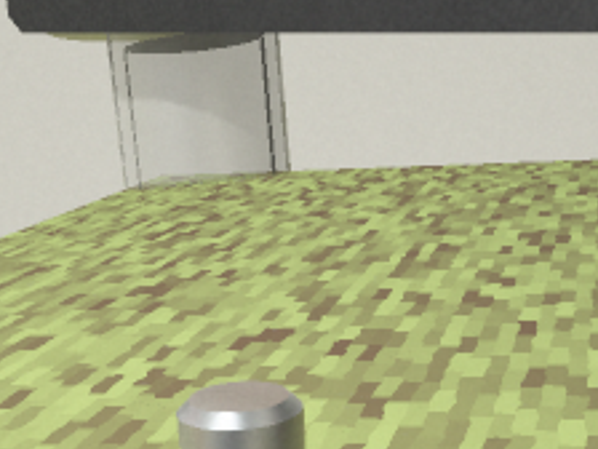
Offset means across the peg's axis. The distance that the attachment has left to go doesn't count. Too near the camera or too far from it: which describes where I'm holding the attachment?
Too far from it.

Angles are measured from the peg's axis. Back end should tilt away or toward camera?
toward

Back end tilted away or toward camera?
away

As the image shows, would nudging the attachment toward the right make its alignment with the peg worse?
No

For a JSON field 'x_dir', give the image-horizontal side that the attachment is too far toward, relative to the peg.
left

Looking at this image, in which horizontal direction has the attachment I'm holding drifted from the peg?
To the left.
